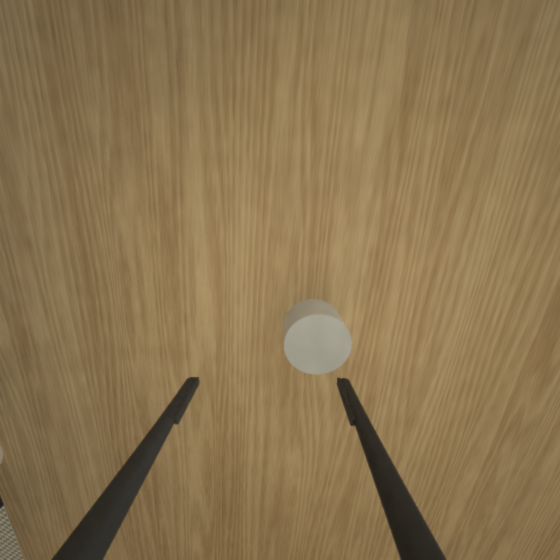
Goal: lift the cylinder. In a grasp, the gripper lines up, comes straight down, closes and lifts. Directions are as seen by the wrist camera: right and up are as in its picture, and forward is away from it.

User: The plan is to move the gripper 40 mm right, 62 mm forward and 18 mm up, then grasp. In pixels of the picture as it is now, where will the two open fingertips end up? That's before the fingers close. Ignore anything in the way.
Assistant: [266, 329] and [362, 329]

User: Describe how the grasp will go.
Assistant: It's held firmly, and lifts cleanly.

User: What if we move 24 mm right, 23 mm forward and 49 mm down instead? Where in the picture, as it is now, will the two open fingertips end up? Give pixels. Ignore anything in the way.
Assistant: [243, 430] and [361, 431]

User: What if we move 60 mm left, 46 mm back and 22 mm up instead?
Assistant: [22, 379] and [225, 380]
